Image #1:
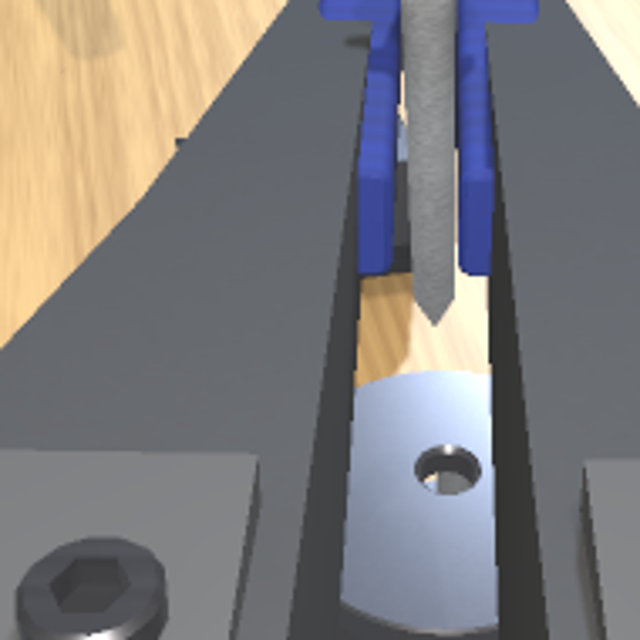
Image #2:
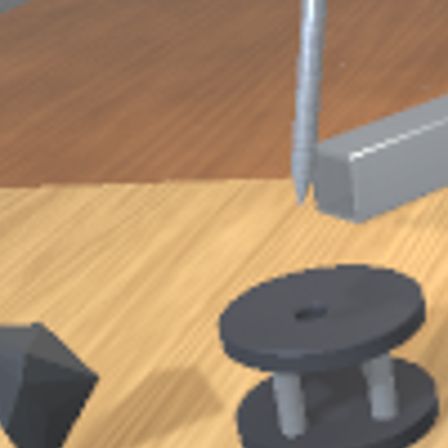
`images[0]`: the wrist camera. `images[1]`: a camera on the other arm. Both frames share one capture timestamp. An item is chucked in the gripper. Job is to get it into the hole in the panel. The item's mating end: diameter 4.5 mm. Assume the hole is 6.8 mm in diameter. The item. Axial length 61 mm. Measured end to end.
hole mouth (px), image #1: (447, 469)
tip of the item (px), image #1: (434, 323)
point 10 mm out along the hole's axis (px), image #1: (450, 409)
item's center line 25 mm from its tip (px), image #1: (432, 201)
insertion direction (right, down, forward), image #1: [-0.02, 0.83, 0.56]
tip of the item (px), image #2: (300, 205)
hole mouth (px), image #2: (310, 311)
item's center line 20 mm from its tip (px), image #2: (308, 99)
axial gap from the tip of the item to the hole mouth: 22.6 mm
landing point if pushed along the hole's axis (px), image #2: (318, 314)
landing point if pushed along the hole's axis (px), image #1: (430, 465)

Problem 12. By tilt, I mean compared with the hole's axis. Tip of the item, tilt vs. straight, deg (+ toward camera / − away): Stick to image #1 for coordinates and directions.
-20°

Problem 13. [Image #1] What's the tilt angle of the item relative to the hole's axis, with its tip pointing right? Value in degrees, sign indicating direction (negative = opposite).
1

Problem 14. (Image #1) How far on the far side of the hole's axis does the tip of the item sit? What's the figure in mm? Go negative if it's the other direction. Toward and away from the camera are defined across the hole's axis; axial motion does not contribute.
0.6
